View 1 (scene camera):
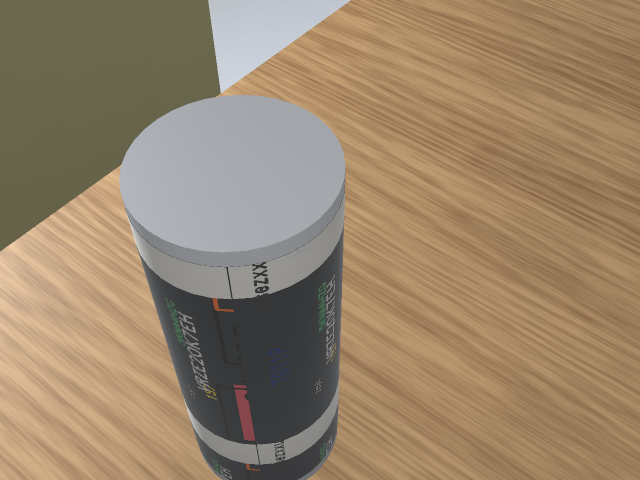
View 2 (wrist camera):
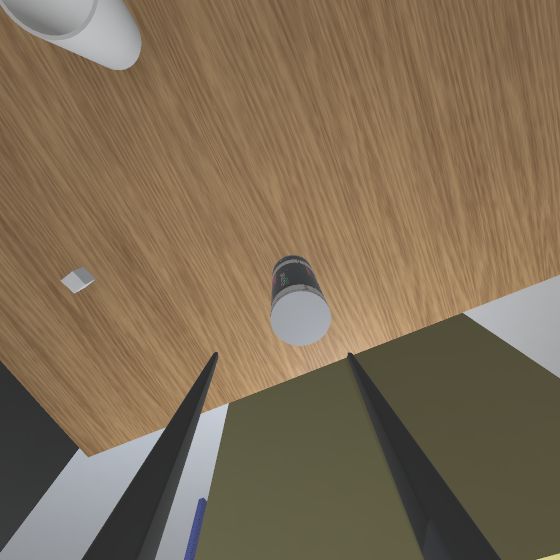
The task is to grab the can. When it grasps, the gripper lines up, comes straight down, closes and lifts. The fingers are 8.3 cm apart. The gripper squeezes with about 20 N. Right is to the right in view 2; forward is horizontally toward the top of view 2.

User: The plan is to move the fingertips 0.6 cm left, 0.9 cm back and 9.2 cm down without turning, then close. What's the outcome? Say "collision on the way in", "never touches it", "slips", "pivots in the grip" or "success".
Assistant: collision on the way in

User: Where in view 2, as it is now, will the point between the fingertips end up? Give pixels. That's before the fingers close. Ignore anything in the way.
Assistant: (274, 309)

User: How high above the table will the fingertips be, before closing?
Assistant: 10.9 cm

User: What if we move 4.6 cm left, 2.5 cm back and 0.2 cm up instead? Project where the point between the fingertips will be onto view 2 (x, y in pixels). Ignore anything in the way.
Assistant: (212, 389)

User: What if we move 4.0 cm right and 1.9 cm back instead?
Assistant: (343, 379)

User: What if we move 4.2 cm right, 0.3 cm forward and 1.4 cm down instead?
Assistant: (343, 339)

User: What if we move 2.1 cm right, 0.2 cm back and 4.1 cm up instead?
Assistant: (326, 405)
